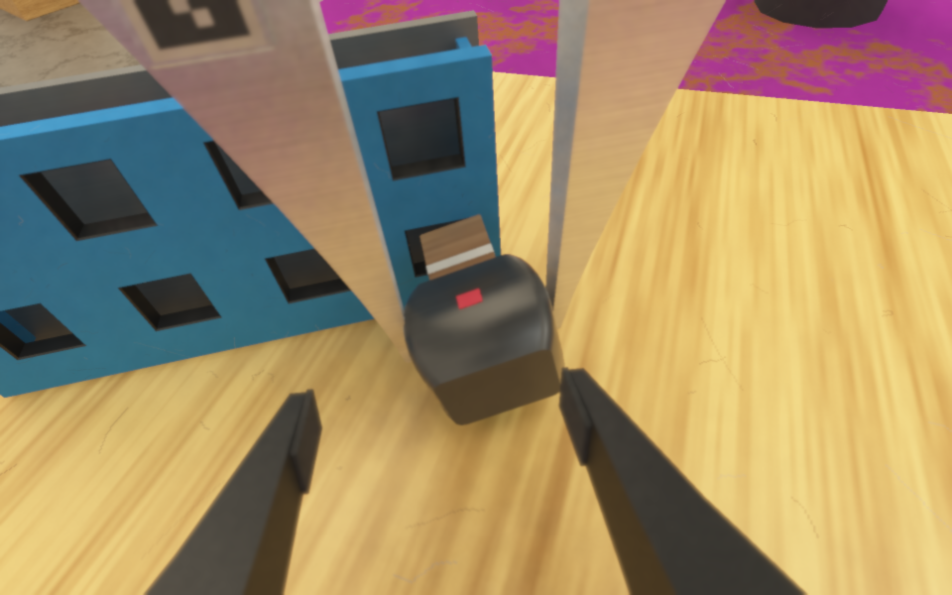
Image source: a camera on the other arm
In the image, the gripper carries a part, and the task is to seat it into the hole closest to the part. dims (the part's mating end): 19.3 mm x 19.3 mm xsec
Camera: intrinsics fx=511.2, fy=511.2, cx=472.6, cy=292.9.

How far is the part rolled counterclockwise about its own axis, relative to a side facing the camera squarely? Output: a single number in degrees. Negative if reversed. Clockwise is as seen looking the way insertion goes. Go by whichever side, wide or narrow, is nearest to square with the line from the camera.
4
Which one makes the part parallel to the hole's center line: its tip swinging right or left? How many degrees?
0°
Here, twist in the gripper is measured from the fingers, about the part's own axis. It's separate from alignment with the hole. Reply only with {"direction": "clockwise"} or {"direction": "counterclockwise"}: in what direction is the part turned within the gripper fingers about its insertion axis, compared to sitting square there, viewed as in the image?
{"direction": "counterclockwise"}
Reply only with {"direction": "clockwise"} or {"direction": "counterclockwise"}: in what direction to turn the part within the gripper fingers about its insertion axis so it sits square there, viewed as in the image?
{"direction": "clockwise"}
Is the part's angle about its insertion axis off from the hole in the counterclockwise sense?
Yes.
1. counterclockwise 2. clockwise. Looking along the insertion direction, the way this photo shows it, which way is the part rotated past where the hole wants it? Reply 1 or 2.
1
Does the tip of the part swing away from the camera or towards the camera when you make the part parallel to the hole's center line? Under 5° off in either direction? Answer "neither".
neither
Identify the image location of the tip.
(458, 245)
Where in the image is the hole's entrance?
(441, 248)
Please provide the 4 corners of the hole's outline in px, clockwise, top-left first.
(405, 231), (469, 218), (474, 264), (416, 276)
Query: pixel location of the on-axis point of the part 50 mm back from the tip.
(497, 377)
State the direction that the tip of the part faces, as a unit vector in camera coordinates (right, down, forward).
[-0.21, -0.73, 0.65]
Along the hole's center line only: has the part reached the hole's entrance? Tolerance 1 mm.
yes
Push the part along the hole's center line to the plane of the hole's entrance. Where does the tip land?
(458, 244)
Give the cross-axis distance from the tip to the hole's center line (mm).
5.3 mm
